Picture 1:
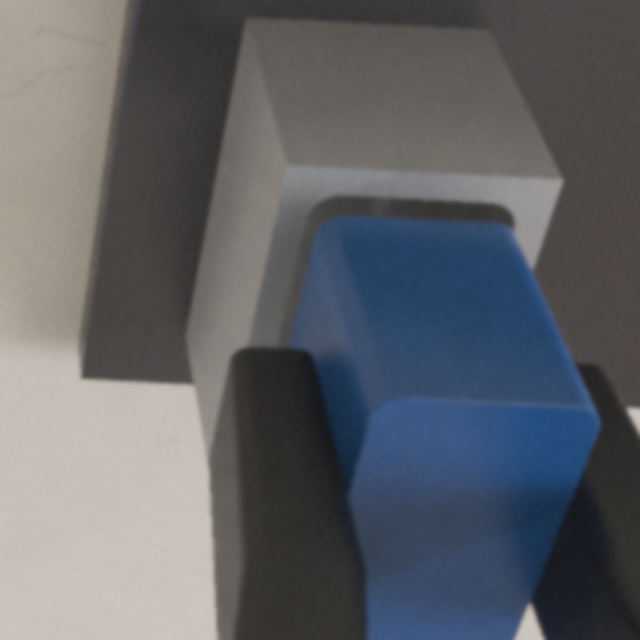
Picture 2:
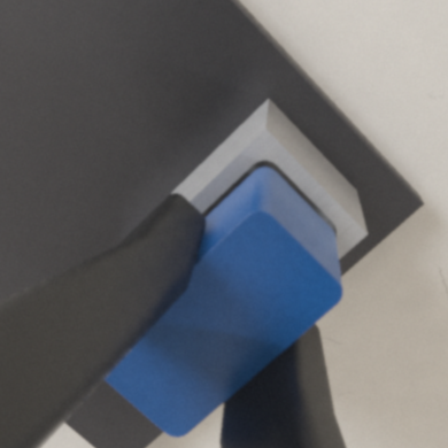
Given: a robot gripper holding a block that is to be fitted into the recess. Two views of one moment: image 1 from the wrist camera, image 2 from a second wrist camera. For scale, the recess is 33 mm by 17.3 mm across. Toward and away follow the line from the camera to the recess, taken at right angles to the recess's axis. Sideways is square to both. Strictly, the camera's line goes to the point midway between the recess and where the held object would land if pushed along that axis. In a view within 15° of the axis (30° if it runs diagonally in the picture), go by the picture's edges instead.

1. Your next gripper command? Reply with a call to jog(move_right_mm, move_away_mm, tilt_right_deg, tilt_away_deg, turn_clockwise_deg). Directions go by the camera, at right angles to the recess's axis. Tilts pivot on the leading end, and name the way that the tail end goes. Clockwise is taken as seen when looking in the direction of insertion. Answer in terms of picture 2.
jog(-0.1, 0.0, 0, 0, 0)
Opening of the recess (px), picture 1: (374, 353)
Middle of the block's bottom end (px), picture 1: (378, 370)
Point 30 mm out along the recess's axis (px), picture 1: (451, 609)
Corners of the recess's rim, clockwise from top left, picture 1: (312, 193), (522, 204), (429, 493), (245, 483)
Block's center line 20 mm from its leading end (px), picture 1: (430, 535)
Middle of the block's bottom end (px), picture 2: (227, 270)
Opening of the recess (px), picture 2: (228, 265)
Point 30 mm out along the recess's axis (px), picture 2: (214, 346)
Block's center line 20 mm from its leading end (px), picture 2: (217, 322)
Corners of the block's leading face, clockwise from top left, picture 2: (116, 301), (265, 160), (341, 238), (193, 371)
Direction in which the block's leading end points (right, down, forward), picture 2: [0.01, -0.38, 0.92]
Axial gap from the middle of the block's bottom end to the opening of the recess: 2 mm
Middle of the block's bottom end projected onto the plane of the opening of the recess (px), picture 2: (228, 265)
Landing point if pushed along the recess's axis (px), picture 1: (373, 353)
